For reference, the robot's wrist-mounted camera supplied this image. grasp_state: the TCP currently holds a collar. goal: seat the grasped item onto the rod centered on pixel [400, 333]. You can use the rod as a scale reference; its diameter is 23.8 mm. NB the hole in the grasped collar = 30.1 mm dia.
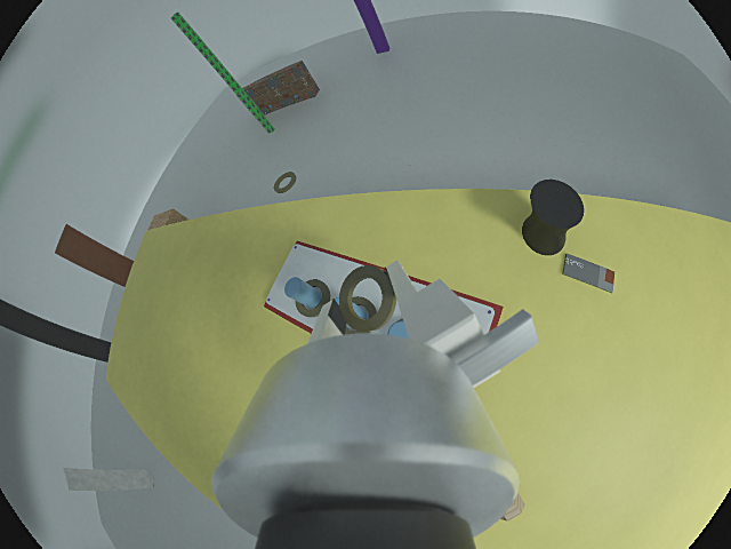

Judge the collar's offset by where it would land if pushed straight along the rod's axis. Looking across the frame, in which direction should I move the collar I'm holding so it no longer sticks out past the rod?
To the right.

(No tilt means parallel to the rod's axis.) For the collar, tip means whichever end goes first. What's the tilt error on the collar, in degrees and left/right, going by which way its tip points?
16° right

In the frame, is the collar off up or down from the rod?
up

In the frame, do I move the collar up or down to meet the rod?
down

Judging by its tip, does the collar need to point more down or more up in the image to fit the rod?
down

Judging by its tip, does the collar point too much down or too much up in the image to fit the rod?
up
